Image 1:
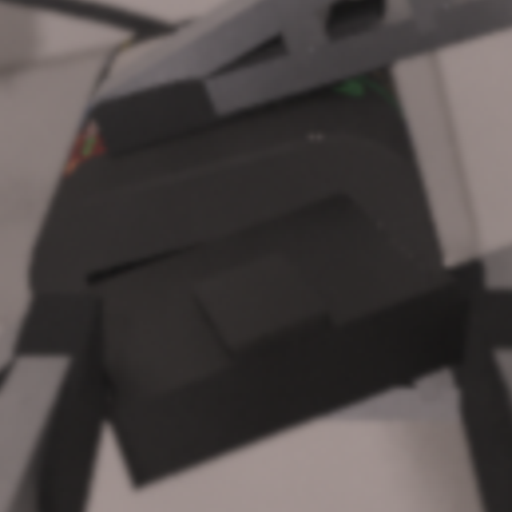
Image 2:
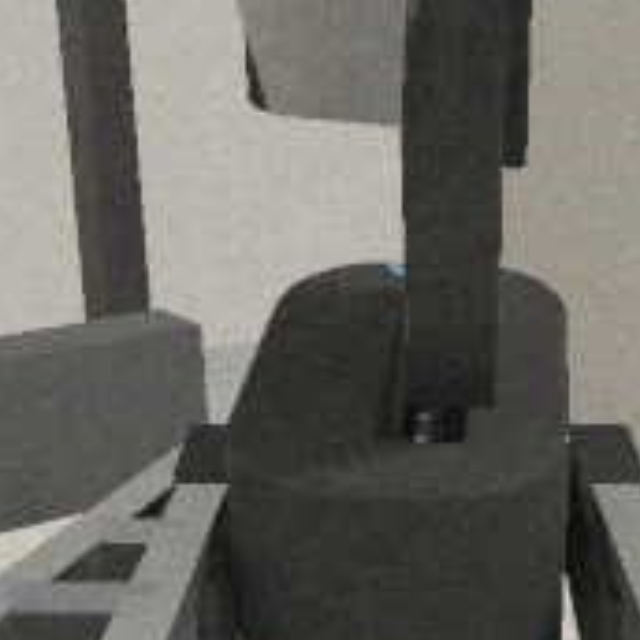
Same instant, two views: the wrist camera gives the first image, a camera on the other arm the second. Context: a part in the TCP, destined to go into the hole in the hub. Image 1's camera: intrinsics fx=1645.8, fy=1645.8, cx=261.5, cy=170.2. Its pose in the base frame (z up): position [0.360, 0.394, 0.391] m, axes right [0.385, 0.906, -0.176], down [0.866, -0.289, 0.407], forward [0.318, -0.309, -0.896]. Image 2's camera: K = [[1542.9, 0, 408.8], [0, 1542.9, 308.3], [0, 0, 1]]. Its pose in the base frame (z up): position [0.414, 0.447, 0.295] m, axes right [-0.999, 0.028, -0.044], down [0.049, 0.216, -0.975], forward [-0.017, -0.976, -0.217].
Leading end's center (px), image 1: (219, 270)
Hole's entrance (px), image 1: (228, 268)
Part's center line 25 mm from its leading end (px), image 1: (292, 378)
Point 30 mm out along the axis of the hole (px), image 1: (217, 431)
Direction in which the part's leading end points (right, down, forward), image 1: [-0.22, -0.24, 0.94]
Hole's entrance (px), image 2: (431, 356)
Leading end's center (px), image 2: (459, 290)
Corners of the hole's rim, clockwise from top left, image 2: (404, 285), (480, 287), (463, 443), (370, 440)
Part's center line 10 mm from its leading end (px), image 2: (459, 164)
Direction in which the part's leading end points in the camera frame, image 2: [0.02, 0.79, 0.61]
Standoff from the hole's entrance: 4.8 mm
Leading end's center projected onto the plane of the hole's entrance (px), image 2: (459, 356)
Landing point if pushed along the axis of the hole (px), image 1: (220, 248)

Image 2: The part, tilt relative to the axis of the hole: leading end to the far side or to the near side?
Far side

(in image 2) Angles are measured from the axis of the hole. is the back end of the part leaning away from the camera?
no

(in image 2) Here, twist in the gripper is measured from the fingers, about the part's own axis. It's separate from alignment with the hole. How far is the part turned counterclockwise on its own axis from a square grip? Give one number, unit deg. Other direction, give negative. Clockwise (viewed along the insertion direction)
17

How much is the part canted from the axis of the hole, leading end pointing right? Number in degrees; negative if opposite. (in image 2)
1

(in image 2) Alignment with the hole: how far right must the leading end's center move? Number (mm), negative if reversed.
-1.9

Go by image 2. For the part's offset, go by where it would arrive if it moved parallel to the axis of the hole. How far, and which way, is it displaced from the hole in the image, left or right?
1.9 mm right
